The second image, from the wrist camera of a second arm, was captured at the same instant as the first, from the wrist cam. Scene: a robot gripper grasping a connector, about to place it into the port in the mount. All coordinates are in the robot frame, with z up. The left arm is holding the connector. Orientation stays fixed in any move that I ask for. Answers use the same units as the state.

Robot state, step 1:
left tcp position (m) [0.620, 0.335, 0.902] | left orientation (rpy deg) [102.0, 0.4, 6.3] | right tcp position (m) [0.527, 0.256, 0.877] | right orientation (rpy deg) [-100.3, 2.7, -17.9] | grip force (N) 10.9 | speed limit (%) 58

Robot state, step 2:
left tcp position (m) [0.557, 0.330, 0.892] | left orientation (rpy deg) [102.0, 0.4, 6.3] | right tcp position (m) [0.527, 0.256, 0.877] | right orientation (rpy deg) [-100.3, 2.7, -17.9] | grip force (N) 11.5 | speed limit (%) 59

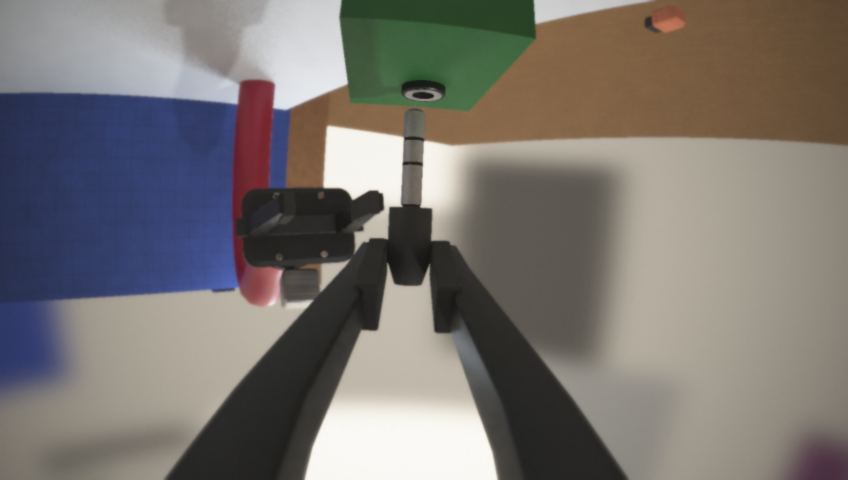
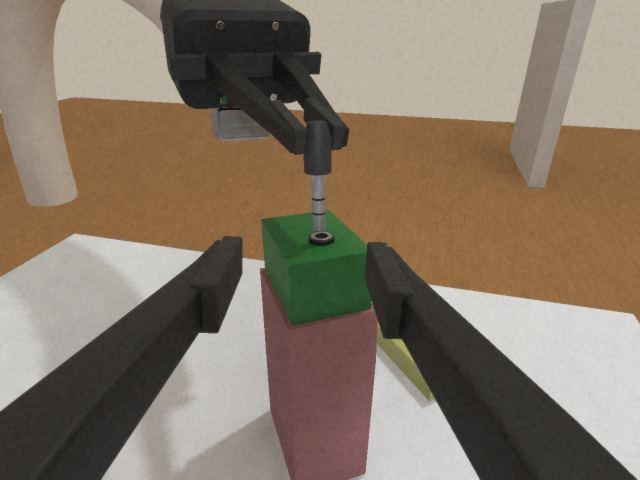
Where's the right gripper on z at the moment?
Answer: 0.877
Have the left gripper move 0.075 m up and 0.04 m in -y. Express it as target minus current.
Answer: [0.000, -0.040, 0.075]
